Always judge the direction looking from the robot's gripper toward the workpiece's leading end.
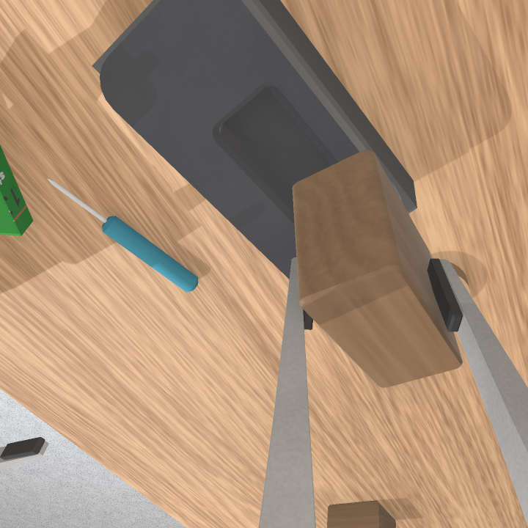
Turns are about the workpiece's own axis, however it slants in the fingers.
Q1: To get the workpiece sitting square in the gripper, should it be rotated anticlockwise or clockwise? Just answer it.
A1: clockwise

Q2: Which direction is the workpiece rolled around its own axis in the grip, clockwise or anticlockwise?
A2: anticlockwise
